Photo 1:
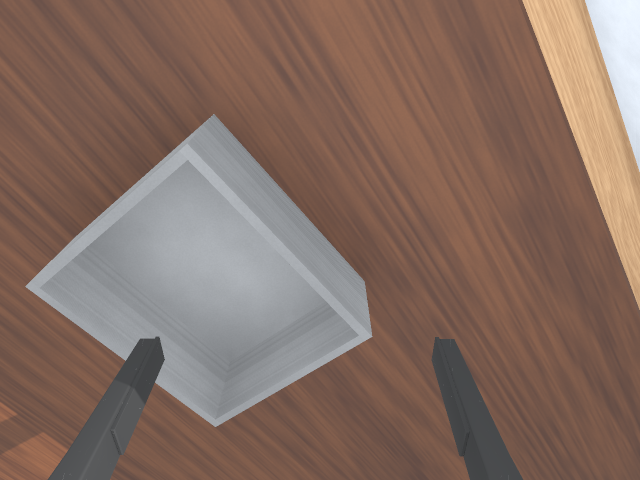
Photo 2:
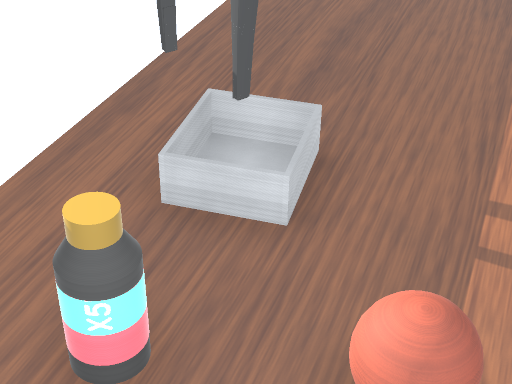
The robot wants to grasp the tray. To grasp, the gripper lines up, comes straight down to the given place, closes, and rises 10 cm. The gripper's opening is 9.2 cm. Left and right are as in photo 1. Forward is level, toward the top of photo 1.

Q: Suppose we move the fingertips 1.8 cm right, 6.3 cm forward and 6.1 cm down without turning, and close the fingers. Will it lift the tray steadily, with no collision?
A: No

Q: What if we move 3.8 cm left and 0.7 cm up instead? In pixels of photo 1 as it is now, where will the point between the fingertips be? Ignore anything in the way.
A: (180, 362)

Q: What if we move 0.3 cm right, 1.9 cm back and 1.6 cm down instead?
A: (307, 357)

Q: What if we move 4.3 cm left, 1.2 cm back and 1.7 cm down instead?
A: (189, 340)

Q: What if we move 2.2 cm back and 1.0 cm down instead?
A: (300, 371)
